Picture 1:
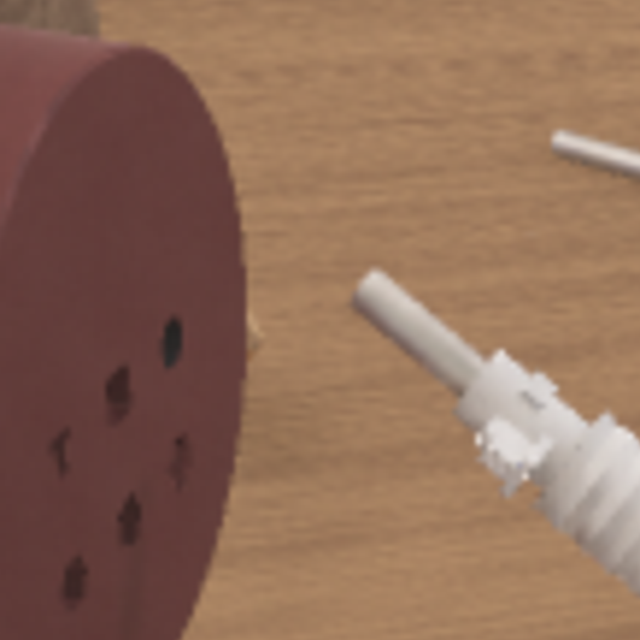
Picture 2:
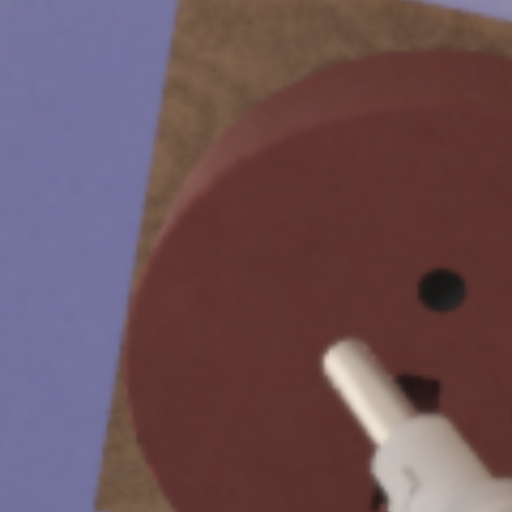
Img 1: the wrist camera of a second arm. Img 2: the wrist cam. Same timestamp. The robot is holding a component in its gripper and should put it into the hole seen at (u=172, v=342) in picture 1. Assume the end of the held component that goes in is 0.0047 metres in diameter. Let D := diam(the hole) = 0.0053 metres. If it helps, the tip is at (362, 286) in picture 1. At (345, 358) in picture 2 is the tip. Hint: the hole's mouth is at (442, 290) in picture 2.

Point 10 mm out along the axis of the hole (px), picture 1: (263, 358)
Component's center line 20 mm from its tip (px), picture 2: (442, 489)
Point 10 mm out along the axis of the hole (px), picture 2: (437, 336)
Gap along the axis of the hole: 0.020 m
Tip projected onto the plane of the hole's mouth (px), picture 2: (363, 263)
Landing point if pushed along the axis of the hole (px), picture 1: (171, 255)

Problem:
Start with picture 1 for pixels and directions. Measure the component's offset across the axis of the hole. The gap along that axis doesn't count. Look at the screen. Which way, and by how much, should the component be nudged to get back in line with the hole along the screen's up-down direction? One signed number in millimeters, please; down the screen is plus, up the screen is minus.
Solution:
+9 mm

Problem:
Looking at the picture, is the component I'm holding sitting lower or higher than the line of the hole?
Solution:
higher

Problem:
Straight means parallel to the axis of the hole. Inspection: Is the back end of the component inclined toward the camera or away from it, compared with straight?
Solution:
The back end is inclined 11.1° away from the camera.

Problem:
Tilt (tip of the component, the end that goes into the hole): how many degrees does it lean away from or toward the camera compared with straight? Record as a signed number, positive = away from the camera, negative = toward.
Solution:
-11.1°

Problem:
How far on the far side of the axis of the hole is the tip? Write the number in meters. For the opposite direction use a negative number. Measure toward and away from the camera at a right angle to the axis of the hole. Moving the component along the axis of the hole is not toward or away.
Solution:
-0.002

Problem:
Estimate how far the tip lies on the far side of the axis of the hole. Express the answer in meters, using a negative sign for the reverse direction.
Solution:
-0.002

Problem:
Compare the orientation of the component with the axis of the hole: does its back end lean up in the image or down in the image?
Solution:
Down

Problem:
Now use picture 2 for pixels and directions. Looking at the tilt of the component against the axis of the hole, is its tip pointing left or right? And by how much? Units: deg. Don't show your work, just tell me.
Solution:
Left, 31.5°

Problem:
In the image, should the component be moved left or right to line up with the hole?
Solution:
Right

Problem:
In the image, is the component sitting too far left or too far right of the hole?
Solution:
Left
